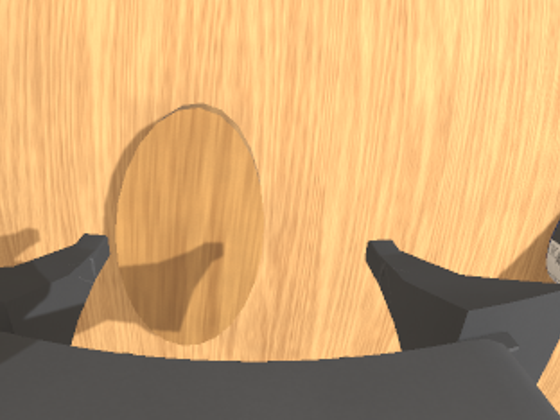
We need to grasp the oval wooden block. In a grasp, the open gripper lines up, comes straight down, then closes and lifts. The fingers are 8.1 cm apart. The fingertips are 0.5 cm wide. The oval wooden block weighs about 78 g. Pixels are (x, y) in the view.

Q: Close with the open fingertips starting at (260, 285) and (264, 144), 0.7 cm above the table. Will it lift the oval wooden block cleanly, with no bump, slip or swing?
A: No
